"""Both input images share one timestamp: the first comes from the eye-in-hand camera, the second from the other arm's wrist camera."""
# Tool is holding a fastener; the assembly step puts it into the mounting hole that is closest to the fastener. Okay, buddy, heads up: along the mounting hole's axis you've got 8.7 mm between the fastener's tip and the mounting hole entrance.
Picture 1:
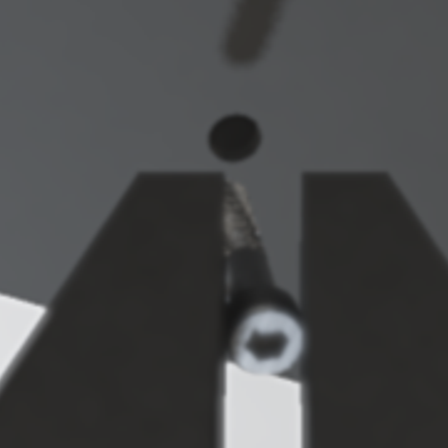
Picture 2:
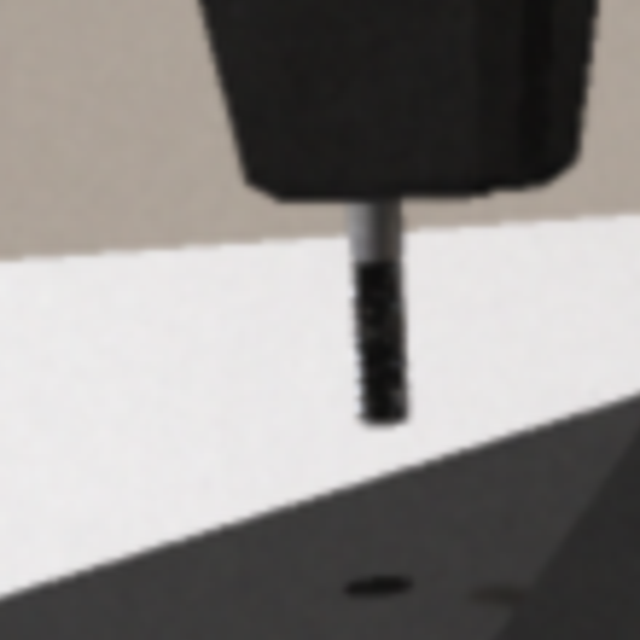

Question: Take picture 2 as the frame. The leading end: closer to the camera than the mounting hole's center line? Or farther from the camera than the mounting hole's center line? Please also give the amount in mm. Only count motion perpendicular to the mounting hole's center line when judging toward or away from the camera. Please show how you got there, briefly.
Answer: Picture 2: leading end at [383, 420], mounting hole at [378, 586]
Picture 1: leading end at [224, 199], mounting hole at [234, 138]
Let g be the gap along the axis, d the offset away from picture 2's camera, and s the offset to the right in picture 2
s ≈ 0.9 mm
In picture 2 it looks 8.8 mm out along the axis: 0.96 g + 0.28 d = 8.8
In picture 1 it looks -1.8 mm across the axis (right is positive): -0.99 d - 0.15 s = -1.8
Solving: g = 8.7 mm, d = 1.7 mm
=> 1.7 mm farther
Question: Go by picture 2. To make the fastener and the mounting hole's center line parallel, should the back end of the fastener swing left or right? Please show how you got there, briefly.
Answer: Leading end at [383, 420]
10 mm back along its center line: [375, 238]
If it were straight, that would be at [368, 237]
The difference has a component of 7.1 px right
At about 19.3 px/mm, that's 7.1 / 19.3 = 0.4 mm
Its back end leans asin(0.4 / 10) = 2° that way, so its leading end points left
=> left
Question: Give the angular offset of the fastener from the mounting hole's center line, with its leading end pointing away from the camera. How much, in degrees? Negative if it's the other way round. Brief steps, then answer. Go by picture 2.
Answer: If it were straight, the fastener would be seen about 76° from end-on
It's seen about 75° from end-on
Its back end leans 76 - 75 = 1° closer to the camera, so its leading end points farther from the camera
=> 1
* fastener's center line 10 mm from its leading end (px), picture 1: [246, 274]
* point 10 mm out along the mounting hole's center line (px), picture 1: [257, 210]
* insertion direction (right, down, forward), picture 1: [-0.15, -0.54, 0.83]
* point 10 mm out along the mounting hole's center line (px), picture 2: [363, 405]
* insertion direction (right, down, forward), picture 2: [0.03, 0.97, 0.23]
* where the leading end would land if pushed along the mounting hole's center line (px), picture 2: [395, 576]
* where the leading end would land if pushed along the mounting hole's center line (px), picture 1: [207, 137]
